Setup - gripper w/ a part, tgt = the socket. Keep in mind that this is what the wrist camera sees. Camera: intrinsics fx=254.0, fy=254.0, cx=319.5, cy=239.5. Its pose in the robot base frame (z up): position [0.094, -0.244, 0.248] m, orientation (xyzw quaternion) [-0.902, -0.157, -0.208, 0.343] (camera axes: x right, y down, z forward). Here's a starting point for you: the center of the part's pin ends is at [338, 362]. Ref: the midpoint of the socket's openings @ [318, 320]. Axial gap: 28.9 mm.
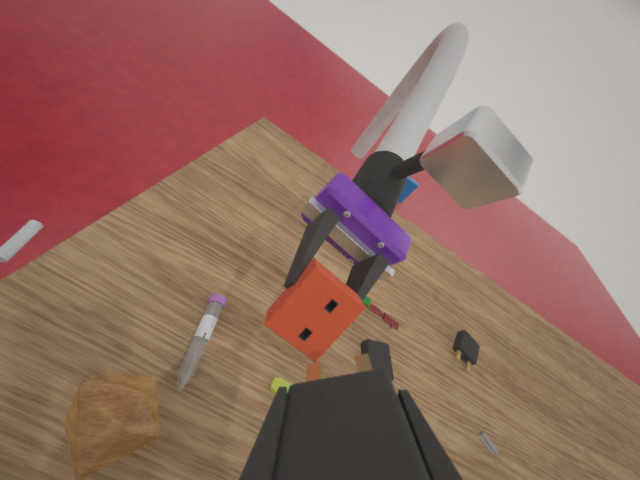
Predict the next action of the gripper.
Swing the part's tail end 6° to the right and 3° away from the viewer, pivoting on its tip. Twist it 37° anticlockwise, as seen from its tail end. Move the part 5.1 mm to the left and 7.2 mm toward the viewer. Then guide it straight in.
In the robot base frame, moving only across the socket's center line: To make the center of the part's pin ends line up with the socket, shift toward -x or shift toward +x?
-x
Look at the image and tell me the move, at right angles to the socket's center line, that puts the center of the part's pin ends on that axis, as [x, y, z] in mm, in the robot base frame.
[-8.5, 2.1, 1.2]
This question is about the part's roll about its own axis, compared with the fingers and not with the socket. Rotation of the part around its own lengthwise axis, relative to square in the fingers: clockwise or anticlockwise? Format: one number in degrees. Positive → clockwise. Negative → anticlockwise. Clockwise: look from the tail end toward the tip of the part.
-12
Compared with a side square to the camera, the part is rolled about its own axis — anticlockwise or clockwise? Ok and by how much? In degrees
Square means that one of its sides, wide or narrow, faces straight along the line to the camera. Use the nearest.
anticlockwise, 6°
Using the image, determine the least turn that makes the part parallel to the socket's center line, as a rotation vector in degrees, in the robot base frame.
[-1, 4, 5]
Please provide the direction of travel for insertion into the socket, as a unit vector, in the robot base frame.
[0.10, 0.78, -0.62]
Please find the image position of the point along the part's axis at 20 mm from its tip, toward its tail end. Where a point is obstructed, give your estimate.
[341, 394]
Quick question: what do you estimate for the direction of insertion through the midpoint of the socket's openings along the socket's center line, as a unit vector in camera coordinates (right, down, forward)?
[-0.10, -0.17, 0.98]
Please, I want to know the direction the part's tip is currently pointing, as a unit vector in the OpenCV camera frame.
[0.01, -0.14, 0.99]
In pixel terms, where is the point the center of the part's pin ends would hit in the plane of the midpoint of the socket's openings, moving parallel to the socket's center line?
[329, 329]
